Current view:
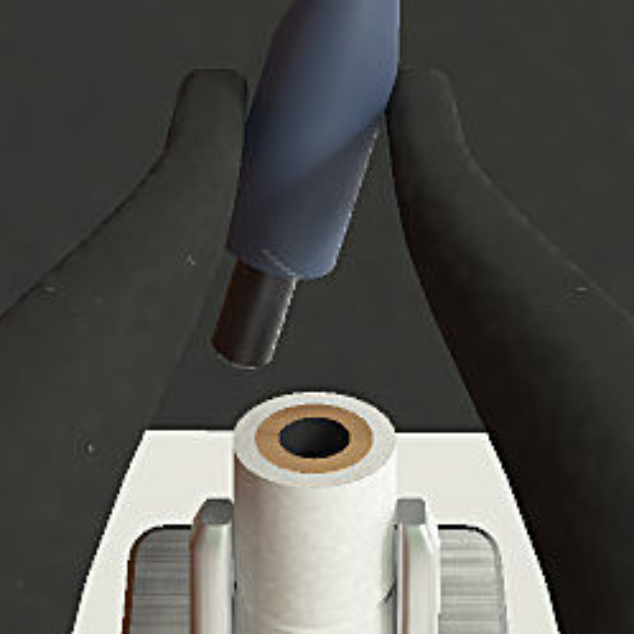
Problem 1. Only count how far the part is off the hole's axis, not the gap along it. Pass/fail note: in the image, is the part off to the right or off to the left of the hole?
Off to the left
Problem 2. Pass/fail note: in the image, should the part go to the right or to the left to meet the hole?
To the right
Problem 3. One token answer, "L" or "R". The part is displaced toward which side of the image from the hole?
L
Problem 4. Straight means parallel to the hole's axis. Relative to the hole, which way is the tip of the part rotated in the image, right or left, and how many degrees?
Left, 17 degrees
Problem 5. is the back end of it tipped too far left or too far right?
right
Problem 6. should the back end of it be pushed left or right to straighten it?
left
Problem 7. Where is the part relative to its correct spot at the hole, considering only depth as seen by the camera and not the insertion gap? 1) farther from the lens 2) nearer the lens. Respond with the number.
1
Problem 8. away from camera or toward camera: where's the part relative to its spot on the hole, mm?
away from camera, 7.4 mm
